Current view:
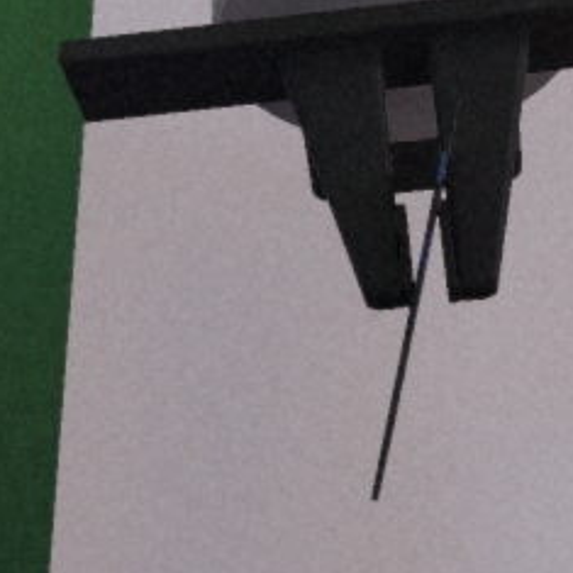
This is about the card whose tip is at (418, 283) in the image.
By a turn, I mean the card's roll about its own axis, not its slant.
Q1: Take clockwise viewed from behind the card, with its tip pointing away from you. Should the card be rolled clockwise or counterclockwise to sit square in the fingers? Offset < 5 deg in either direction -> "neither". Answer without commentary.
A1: clockwise
